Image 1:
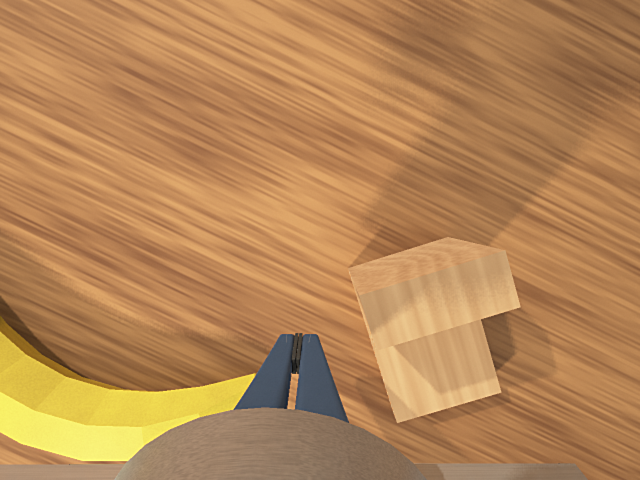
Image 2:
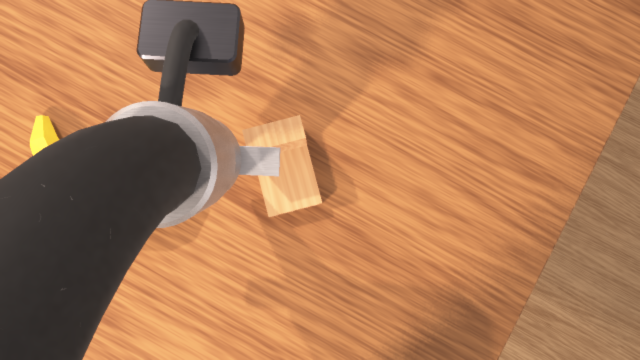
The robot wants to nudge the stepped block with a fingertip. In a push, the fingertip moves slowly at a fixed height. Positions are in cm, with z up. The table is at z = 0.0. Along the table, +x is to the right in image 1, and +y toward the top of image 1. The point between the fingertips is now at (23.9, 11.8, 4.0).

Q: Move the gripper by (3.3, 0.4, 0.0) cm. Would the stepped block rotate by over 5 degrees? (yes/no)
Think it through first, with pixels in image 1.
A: The push goes from (299, 340) to (379, 331).
In image 1, it goes mostly right.
The center of mass is at (422, 312). Projected to the push's height, it's at (437, 327).
The push's line passes through the center of mass.
Pushing right, through the center of mass, slides it with almost no turn.
Answer: no

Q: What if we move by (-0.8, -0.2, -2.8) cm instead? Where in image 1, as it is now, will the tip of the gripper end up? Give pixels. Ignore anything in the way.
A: (287, 321)

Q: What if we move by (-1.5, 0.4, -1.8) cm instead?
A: (269, 315)

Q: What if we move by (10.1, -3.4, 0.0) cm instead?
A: (540, 418)

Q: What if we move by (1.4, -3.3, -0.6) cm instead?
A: (332, 407)

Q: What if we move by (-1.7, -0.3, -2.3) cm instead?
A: (267, 327)

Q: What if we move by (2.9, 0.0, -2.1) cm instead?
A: (364, 323)
